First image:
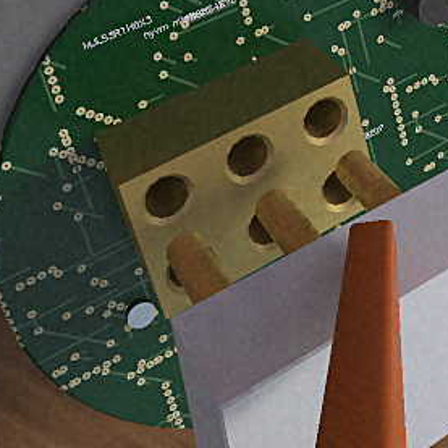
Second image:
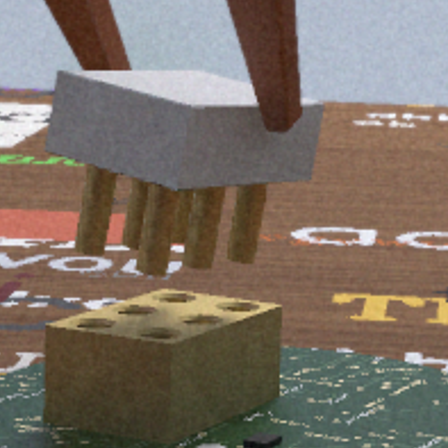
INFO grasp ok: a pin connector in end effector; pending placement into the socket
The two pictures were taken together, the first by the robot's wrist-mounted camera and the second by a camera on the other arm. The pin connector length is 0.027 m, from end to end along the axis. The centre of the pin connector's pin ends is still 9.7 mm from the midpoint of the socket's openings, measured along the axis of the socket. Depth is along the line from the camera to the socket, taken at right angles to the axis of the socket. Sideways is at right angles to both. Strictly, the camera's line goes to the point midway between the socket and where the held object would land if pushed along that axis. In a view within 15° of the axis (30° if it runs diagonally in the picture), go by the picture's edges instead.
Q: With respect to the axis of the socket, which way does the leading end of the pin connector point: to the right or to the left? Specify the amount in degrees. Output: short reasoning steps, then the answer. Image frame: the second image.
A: Leading end at [166, 256]
20 mm back along its center line: [187, 131]
If it were straight, that would be at [169, 129]
The difference has a component of 18.6 px to the right
At about 6.46 px/mm, that's 18.6 / 6.46 = 2.9 mm
Its tail end leans asin(2.9 / 20) = 8° that way, so its leading end points to the left
Answer: left, 8 degrees
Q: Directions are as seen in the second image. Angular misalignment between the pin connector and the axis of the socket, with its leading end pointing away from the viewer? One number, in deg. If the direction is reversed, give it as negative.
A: 1
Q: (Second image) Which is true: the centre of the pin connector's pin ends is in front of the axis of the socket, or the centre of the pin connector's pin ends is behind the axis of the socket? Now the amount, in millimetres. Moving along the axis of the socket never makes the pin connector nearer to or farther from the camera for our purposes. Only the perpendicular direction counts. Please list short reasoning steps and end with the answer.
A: The second image: leading end at [166, 256], socket at [167, 314]
The first image: leading end at [276, 239], socket at [260, 193]
Let g be the gap along the axis, d the offset away from the second image's camera, and s the offset to the right in the second image
s ≈ -0.4 mm
In the second image it looks 9.1 mm out along the axis: 0.98 g + 0.21 d = 9.1
In the first image it looks -1.7 mm across the axis (right is positive): 0.96 d + 0.27 s = -1.7
Solving: g = 9.6 mm, d = -1.7 mm
Answer: in front, 1.7 mm
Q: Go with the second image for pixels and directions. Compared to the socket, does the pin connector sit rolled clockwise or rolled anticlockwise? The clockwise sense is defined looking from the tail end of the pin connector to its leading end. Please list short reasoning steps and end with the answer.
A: Across its leading end, its midline runs from [127, 243] to [205, 268]
Matched to the socket, that would run from [125, 244] to [207, 268]
So it's rolled about 5° clockwise
Answer: clockwise
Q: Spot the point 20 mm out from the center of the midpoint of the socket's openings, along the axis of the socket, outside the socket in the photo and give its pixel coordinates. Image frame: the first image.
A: [319, 275]
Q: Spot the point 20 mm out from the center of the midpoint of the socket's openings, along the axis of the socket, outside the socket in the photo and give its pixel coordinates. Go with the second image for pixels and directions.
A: [170, 189]
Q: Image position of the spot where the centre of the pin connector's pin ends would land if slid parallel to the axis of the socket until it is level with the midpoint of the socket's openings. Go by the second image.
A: [164, 316]
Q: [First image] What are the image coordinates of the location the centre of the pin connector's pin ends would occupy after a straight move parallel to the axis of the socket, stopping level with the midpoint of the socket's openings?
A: [250, 202]
